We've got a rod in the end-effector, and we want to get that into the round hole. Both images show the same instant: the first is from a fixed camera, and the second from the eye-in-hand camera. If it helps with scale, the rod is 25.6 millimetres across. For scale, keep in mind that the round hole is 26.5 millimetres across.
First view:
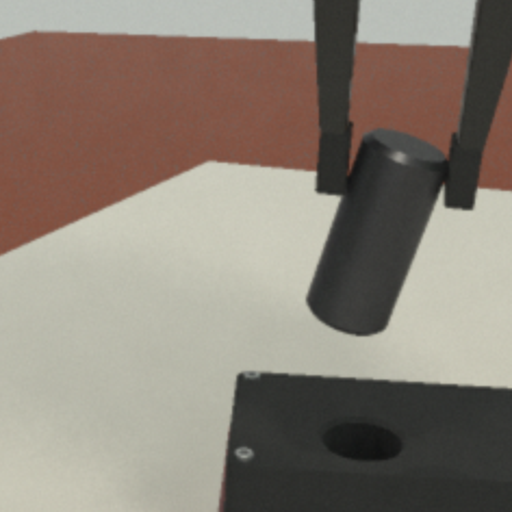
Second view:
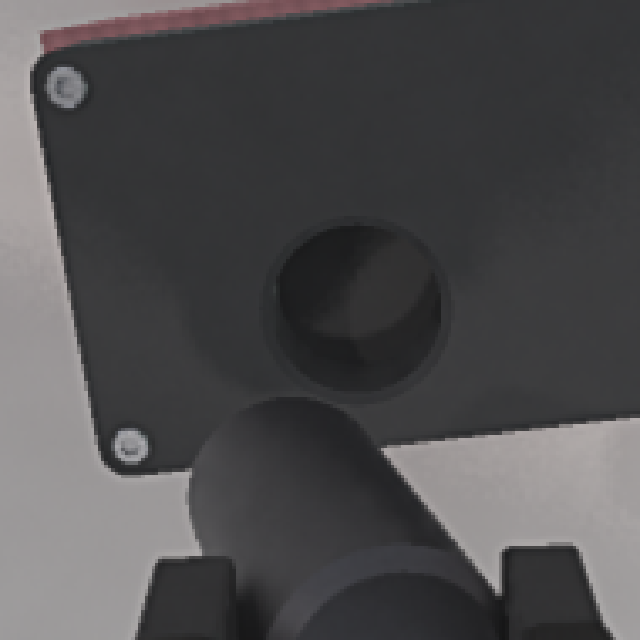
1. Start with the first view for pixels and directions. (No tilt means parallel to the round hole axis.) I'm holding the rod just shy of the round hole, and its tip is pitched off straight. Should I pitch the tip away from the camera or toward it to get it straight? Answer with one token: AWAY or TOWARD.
TOWARD

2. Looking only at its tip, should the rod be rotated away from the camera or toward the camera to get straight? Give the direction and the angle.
Toward the camera, 2°

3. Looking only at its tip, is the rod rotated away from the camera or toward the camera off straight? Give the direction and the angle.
Away from the camera, 2°

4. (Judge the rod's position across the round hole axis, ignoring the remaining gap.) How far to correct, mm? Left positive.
-9.5 mm

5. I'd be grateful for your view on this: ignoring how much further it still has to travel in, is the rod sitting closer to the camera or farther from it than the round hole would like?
closer

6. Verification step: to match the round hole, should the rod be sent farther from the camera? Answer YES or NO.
YES

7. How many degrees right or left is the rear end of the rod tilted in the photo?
14° right.

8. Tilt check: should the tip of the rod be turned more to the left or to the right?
right
